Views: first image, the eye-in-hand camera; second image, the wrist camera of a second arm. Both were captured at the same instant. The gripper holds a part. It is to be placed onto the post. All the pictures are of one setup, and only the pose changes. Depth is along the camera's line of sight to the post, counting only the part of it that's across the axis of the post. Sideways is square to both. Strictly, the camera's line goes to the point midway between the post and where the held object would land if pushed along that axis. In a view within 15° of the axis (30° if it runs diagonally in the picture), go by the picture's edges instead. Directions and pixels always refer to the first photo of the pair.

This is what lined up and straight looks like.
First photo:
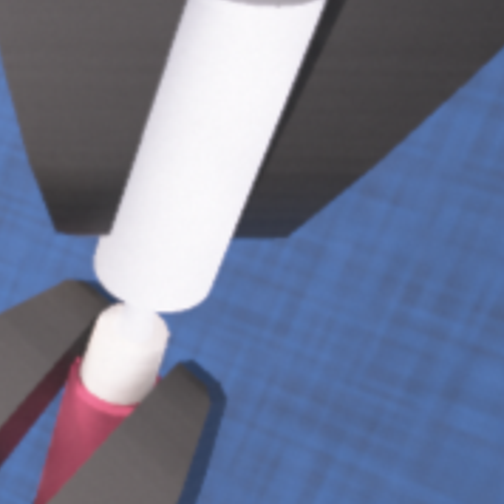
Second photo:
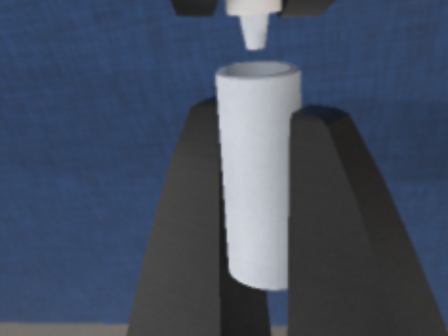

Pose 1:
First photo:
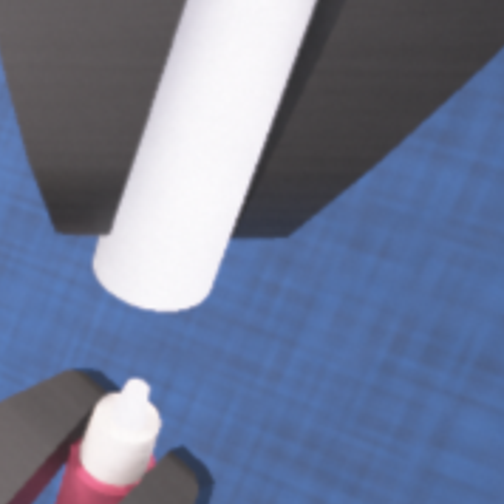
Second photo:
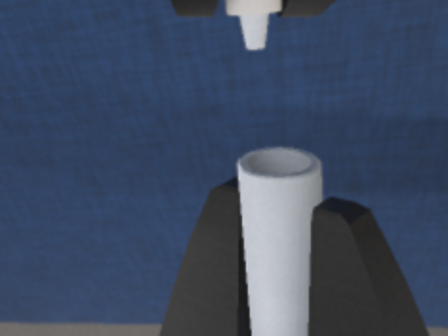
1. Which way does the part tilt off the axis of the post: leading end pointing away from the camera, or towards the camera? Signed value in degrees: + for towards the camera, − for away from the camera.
3
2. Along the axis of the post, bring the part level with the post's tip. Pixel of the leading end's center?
[115, 384]

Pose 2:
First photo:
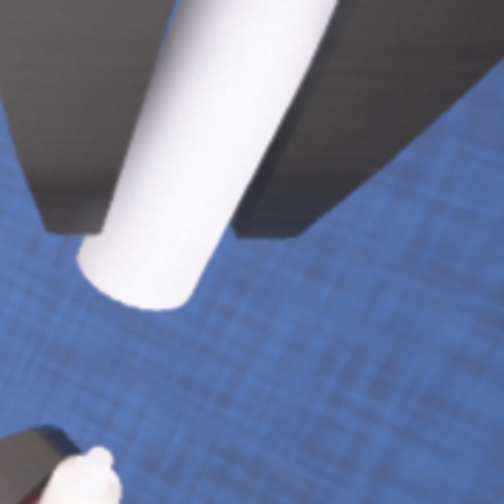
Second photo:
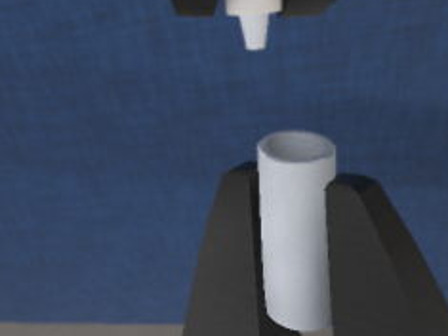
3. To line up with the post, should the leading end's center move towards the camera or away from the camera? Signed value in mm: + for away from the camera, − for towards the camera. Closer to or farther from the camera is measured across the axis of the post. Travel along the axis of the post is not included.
-9.4
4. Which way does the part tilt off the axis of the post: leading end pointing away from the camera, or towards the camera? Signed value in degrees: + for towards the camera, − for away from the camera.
8
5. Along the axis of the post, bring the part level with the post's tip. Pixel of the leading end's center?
[86, 385]

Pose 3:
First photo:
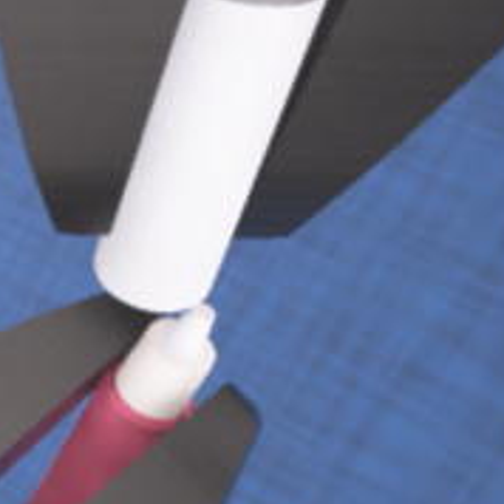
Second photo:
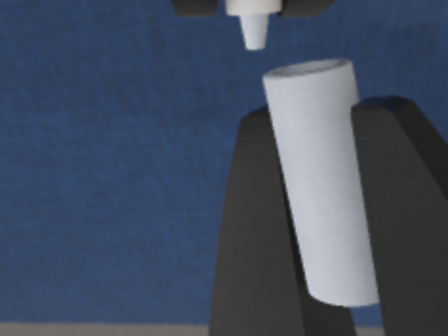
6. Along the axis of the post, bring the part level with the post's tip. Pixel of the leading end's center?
[140, 291]

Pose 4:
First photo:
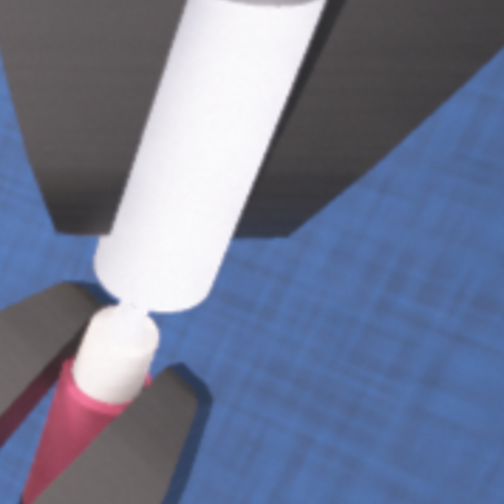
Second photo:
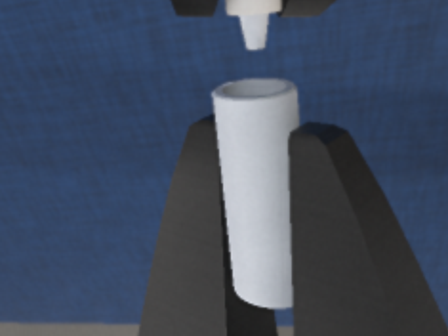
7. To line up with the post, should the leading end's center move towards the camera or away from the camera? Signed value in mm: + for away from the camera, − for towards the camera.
1.5
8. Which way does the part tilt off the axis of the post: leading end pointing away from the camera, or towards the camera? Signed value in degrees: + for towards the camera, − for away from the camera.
1
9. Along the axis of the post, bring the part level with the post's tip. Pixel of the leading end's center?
[137, 309]

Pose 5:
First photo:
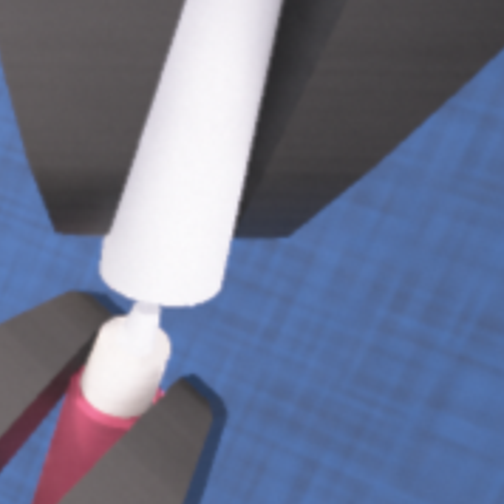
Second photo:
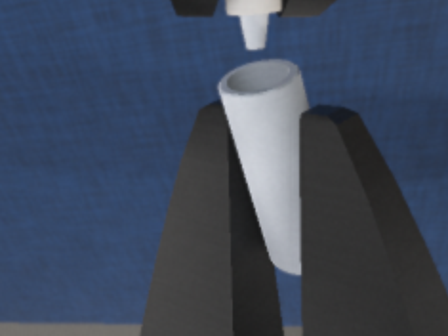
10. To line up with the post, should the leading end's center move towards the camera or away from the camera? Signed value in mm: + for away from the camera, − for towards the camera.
0.0
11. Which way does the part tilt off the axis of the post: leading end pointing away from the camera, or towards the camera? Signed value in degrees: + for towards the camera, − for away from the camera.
13
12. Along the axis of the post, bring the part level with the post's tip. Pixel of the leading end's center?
[147, 307]
